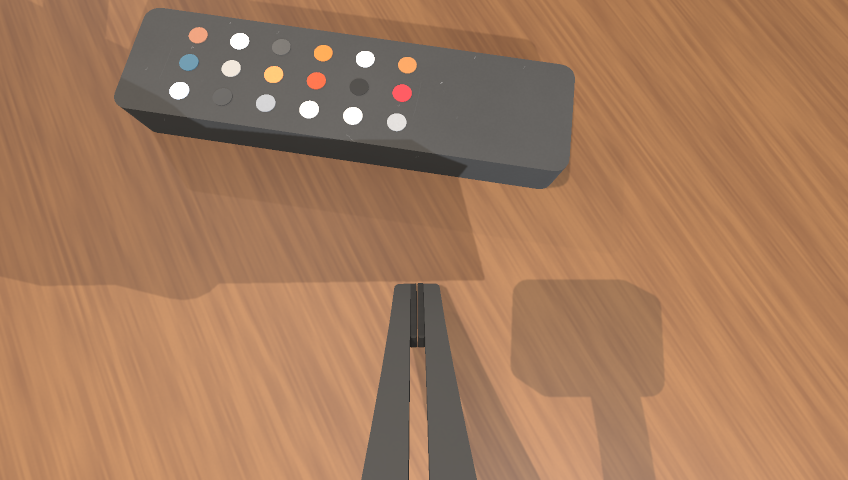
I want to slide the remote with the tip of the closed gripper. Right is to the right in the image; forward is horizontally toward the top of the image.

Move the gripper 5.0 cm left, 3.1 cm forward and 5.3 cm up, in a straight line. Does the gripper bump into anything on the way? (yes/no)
no

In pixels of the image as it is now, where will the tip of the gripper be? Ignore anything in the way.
(207, 131)
